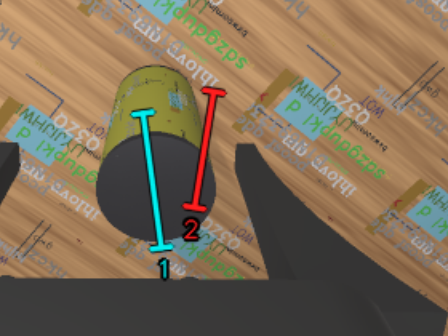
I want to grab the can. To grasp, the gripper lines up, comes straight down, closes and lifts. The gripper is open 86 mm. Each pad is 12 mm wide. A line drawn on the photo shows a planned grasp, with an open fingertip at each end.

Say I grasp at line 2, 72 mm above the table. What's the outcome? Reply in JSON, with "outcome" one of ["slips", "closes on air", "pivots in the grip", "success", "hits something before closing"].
{"outcome": "slips"}
